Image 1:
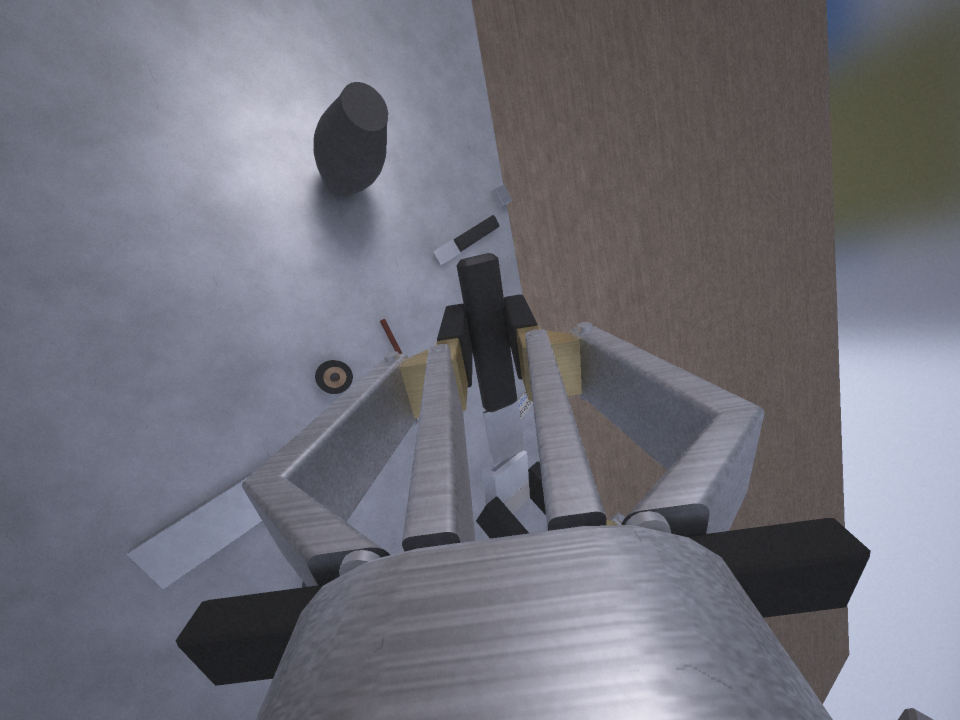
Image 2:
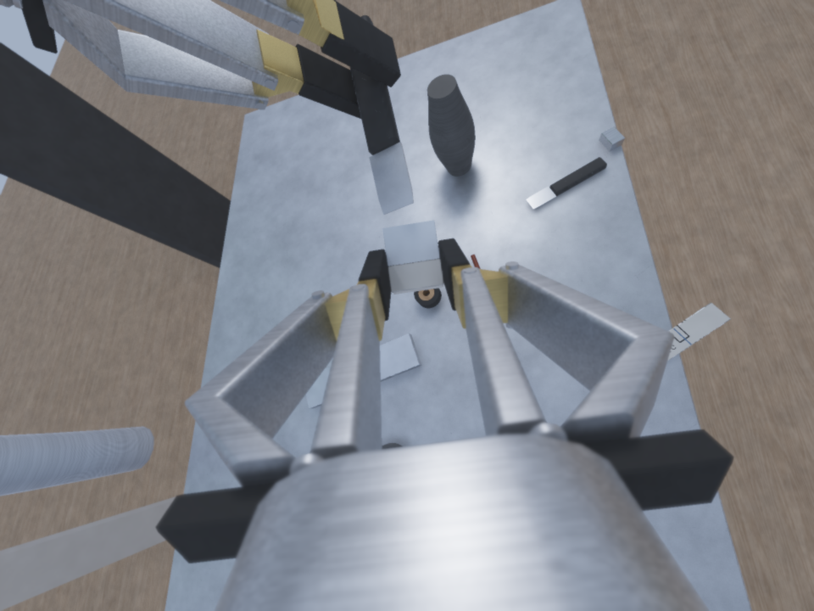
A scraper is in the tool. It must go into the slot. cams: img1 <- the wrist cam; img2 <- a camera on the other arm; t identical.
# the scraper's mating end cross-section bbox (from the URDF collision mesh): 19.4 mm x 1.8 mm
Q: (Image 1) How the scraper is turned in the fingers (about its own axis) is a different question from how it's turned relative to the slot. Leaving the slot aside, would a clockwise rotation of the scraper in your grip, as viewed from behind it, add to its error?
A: No
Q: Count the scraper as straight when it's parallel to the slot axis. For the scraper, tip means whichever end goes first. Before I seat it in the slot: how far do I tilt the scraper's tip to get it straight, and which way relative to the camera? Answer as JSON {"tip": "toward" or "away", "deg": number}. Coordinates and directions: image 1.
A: {"tip": "toward", "deg": 3}
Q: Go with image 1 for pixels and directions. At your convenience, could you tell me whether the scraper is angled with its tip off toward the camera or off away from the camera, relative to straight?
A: Away
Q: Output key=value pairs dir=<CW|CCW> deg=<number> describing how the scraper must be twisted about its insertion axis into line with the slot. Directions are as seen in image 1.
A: dir=CCW deg=20
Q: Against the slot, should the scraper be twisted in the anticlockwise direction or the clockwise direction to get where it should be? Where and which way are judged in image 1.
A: anticlockwise
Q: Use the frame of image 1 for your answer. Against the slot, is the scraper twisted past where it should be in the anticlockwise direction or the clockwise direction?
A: clockwise
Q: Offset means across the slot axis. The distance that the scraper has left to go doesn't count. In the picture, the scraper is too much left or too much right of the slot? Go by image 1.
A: Too much right
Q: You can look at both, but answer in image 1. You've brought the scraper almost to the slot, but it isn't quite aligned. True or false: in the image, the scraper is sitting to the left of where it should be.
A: False
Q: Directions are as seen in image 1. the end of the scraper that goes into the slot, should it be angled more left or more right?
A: left
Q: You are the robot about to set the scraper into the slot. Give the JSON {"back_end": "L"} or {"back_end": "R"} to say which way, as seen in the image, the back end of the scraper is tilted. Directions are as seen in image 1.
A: {"back_end": "L"}
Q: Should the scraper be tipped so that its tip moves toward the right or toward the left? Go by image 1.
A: Its tip should move toward the left.
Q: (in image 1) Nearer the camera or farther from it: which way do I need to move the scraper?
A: Farther from it.
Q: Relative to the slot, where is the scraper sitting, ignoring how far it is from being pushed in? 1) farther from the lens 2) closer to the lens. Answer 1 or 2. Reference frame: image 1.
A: 2
